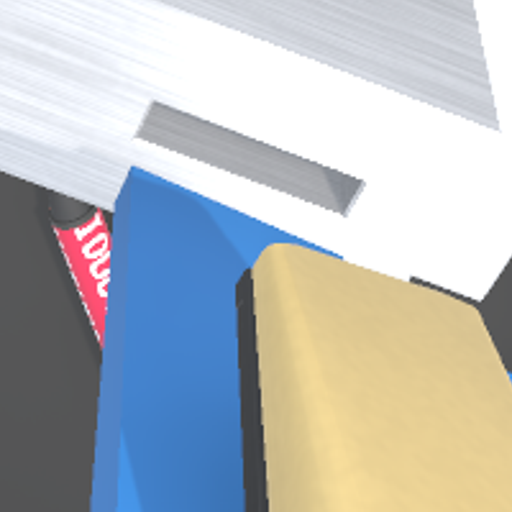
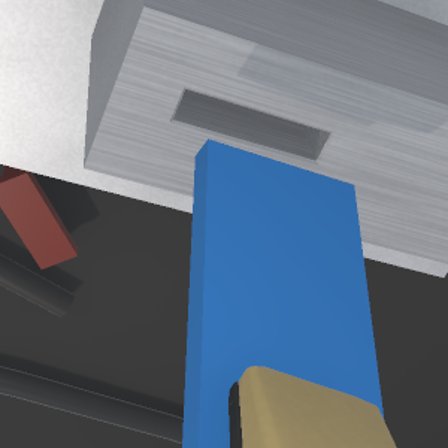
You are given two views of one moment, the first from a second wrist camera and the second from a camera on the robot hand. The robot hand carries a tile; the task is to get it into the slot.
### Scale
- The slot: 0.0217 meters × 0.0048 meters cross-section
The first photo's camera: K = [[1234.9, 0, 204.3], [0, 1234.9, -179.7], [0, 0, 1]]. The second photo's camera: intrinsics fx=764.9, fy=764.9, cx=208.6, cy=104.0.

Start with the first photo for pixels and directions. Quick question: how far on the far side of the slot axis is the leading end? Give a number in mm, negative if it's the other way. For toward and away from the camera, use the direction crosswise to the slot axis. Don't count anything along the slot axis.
-0.4
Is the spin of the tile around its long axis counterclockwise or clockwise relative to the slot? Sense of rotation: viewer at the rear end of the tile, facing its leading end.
clockwise
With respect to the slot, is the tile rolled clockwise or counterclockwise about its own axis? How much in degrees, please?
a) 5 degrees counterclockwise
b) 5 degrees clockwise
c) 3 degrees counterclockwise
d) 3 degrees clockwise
d
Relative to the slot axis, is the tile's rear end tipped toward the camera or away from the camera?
toward
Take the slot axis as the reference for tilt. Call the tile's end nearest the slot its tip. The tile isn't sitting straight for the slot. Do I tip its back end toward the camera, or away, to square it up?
Away
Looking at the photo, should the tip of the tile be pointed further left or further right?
It should be pointed further right.
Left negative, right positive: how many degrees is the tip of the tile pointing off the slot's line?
-6°
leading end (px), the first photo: (229, 228)
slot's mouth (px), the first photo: (249, 161)
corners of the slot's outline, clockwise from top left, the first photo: (153, 103), (363, 182), (342, 218), (135, 140)
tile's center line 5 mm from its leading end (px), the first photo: (232, 252)
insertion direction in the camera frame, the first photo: [0.09, -0.40, 0.91]
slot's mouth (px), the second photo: (253, 127)
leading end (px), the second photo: (276, 169)
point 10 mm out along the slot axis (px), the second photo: (266, 167)
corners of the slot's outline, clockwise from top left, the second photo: (185, 90), (331, 134), (316, 162), (173, 120)
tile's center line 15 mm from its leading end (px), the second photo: (280, 276)
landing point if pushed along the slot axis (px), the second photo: (262, 130)
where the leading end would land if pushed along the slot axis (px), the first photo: (236, 156)
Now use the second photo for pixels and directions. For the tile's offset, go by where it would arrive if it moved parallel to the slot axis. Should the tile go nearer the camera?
Yes
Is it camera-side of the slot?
No.
